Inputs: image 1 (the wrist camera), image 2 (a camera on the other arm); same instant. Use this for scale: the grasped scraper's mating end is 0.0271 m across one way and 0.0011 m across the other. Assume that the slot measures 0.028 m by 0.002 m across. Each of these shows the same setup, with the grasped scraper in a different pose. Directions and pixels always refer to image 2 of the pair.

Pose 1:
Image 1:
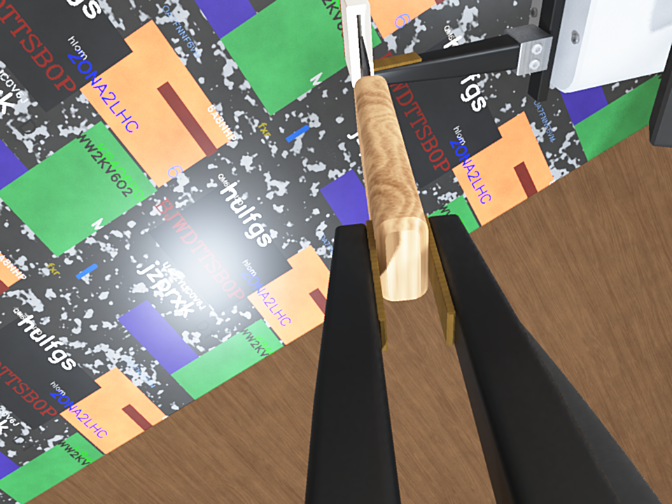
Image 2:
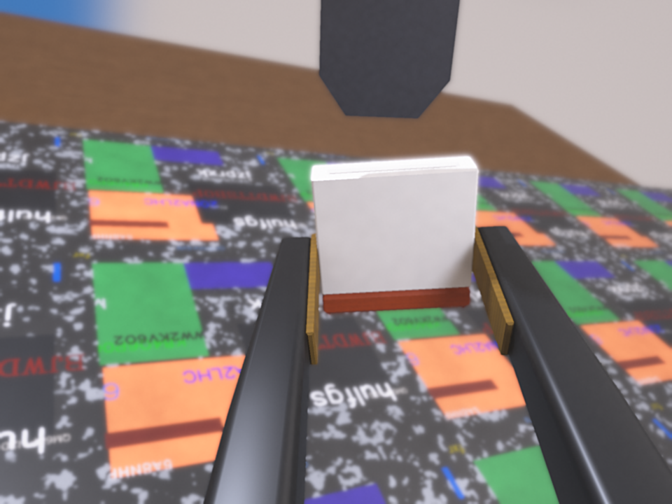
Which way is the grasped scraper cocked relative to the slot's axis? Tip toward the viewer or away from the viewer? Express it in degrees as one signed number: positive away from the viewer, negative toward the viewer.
-4.2
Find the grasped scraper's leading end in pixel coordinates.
(381, 117)
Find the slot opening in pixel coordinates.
(392, 168)
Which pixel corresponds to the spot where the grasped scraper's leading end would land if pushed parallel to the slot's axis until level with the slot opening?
(382, 167)
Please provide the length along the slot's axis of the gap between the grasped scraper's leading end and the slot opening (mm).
11.1 mm

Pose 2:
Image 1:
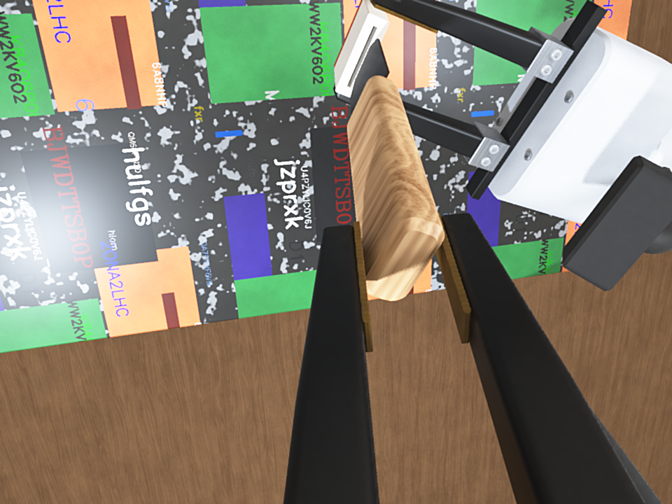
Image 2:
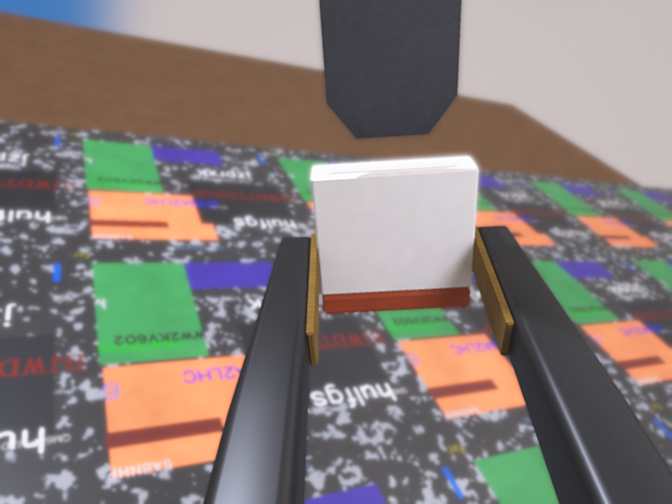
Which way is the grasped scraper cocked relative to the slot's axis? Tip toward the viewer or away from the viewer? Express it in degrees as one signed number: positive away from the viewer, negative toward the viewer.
0.0
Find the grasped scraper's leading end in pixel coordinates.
(392, 136)
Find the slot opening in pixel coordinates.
(392, 168)
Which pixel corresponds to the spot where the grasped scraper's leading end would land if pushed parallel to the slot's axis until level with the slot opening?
(392, 168)
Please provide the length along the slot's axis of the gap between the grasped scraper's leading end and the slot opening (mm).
7.1 mm
